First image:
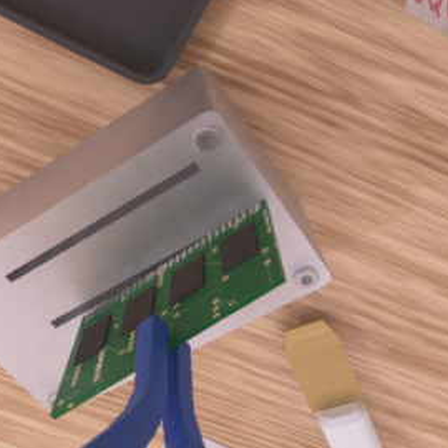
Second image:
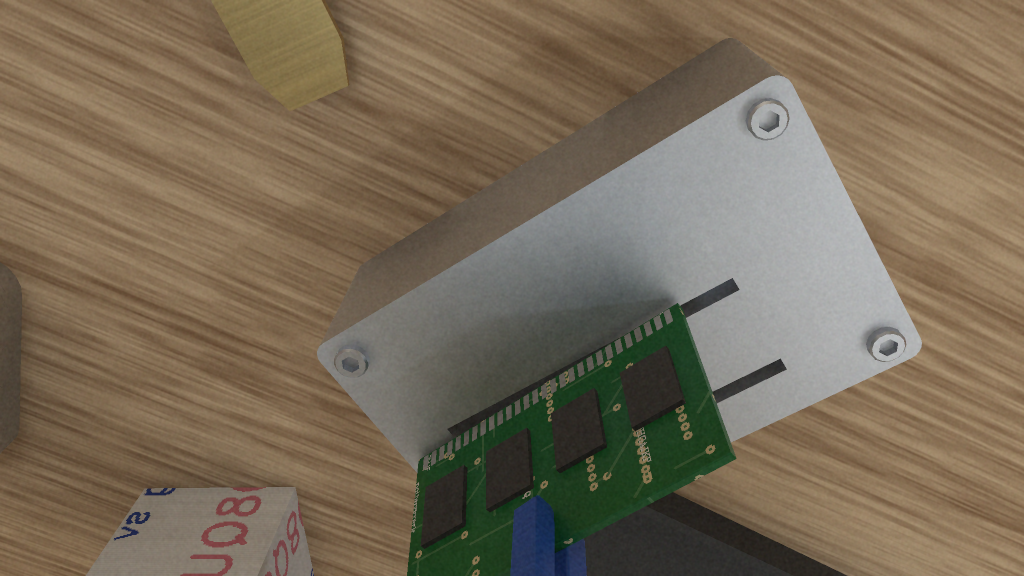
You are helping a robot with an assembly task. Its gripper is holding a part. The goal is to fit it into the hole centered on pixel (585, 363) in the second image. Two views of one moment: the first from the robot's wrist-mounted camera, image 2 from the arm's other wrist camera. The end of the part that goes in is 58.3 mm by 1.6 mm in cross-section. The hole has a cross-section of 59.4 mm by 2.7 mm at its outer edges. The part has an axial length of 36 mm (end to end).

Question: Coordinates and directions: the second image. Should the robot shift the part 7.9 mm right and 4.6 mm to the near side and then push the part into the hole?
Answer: Not yet. Tilt the part's tail end 3° left and 7° to the near side, pivoting on its leading end. Roll it 4° clockwise, as seen from its tail end. Then make that move, and push it straight in.
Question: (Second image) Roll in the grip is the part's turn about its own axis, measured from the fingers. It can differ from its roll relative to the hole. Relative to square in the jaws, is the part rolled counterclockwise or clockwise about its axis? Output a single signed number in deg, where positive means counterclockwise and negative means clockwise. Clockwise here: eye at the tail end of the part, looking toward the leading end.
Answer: -5
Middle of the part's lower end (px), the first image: (170, 263)
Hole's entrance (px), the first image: (140, 276)
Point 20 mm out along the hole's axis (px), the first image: (137, 330)
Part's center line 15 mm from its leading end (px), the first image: (166, 295)
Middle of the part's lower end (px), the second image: (542, 388)
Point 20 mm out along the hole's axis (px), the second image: (590, 430)
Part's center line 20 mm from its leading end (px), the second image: (549, 468)
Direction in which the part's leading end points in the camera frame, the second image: [-0.02, -0.54, 0.84]
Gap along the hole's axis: 0.9 mm
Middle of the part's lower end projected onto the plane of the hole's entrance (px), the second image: (542, 385)
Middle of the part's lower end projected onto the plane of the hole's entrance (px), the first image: (169, 260)
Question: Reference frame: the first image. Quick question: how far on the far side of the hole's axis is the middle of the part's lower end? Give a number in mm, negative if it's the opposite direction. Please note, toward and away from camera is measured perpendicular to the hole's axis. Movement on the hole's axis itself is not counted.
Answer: -5.3
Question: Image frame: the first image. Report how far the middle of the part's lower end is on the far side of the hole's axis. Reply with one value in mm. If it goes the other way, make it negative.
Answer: -5.3
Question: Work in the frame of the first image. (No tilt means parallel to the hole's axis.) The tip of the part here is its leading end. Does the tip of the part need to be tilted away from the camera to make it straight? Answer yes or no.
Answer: no
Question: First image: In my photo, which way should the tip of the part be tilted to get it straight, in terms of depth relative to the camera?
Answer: Toward the camera
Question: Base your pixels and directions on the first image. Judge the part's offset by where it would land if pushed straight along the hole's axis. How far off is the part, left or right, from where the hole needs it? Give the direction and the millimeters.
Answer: 7.4 mm right
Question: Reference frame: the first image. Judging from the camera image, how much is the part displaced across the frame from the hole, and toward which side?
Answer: 7.4 mm toward the right
